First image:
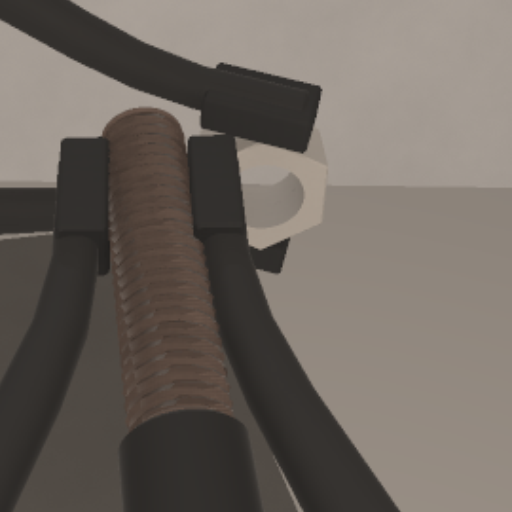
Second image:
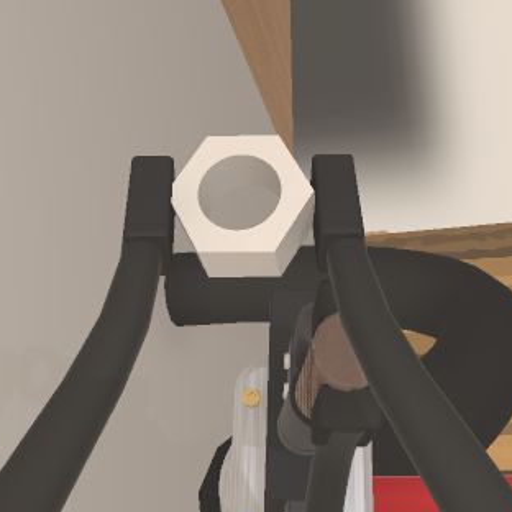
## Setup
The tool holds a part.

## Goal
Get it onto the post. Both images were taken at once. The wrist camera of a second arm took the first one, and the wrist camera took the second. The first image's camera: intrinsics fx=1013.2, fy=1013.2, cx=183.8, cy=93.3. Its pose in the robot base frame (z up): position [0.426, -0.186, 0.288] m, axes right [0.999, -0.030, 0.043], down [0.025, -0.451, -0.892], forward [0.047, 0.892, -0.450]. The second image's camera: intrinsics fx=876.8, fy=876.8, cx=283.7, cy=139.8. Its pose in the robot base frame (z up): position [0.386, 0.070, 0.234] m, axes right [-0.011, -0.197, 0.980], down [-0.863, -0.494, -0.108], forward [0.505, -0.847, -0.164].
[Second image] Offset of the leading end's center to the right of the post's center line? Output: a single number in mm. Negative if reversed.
-20.2

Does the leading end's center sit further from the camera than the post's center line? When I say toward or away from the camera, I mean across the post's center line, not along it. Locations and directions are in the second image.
yes

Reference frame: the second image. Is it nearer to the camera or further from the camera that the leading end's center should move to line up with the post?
nearer

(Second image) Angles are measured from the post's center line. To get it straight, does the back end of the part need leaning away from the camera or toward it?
Toward the camera

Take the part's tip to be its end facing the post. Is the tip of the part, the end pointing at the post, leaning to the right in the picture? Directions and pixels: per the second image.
Yes

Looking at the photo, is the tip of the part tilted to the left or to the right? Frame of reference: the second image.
To the right.
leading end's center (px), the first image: (264, 197)
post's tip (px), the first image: (141, 136)
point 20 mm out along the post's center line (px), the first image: (130, 48)
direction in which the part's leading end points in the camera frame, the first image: [0.03, 0.55, -0.84]
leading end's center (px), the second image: (247, 220)
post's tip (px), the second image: (351, 346)
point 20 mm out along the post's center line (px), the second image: (369, 316)
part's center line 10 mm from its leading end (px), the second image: (239, 192)
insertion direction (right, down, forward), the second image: [-0.05, 0.41, 0.91]
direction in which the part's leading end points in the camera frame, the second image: [0.09, 0.50, 0.86]
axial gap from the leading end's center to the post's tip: 1.8 mm
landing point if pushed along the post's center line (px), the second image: (247, 223)
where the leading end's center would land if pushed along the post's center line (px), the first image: (266, 205)
